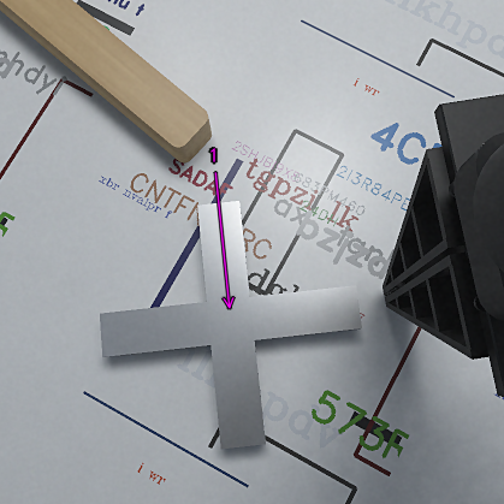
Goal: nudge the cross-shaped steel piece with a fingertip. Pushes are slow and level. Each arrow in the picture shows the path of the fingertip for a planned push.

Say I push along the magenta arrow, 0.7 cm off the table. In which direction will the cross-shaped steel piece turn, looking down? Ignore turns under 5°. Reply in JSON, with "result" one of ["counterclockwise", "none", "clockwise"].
{"result": "none"}
